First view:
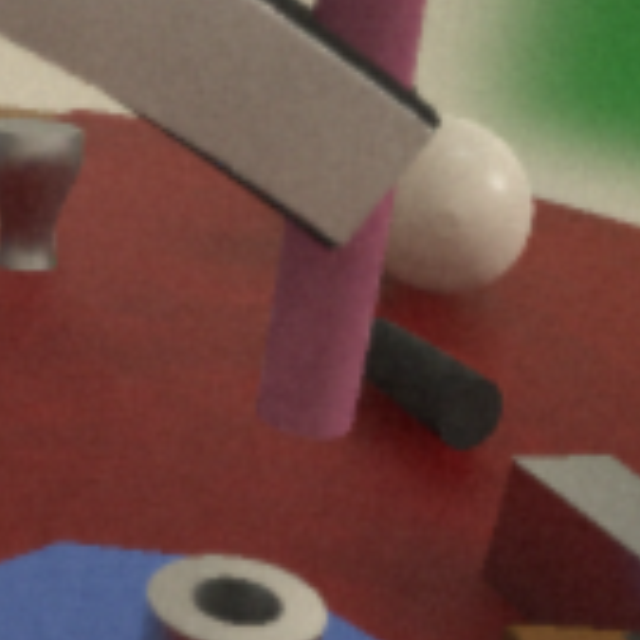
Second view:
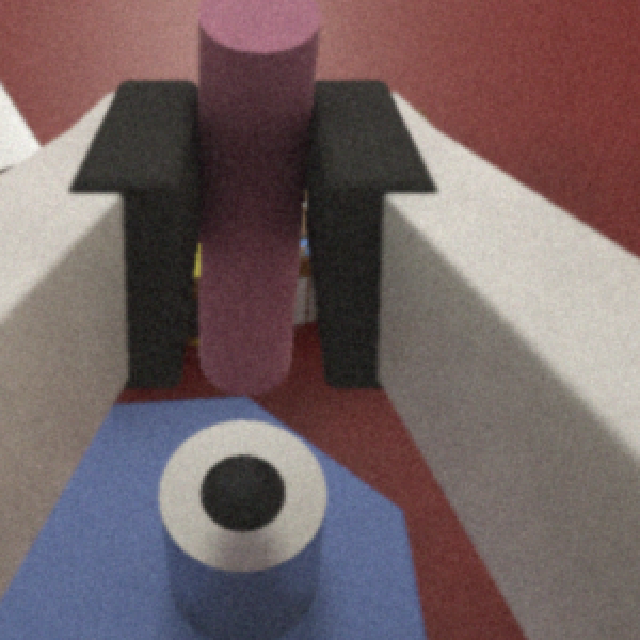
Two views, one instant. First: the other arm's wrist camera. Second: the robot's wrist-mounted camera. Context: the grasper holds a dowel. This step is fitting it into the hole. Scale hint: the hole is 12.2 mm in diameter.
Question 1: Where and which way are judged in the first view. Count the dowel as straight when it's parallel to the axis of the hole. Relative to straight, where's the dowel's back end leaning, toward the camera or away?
It's leaning toward the camera.
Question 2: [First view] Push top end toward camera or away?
away
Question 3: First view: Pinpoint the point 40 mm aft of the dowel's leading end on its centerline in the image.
(357,89)
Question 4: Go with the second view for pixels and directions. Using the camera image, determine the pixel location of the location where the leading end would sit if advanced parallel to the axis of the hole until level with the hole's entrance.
(246,467)
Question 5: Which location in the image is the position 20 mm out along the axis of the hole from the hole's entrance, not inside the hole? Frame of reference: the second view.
(241,414)
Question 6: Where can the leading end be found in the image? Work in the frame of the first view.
(303,416)
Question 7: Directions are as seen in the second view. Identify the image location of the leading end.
(245,357)
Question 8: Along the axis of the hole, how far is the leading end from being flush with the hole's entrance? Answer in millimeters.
27 mm
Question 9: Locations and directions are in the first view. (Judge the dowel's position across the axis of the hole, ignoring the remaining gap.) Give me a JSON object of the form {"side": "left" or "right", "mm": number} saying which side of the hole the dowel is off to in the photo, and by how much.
{"side": "right", "mm": 4}
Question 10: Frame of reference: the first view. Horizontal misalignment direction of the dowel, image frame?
right
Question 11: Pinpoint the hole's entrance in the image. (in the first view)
(237,600)
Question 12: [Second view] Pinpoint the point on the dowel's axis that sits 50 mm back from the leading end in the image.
(257,54)
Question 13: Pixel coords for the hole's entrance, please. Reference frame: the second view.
(242,492)
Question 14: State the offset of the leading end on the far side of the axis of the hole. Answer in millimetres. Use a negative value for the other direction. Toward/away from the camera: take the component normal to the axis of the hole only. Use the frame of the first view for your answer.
0
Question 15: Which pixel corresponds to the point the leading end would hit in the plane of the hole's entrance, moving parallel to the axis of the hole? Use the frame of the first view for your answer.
(267,607)
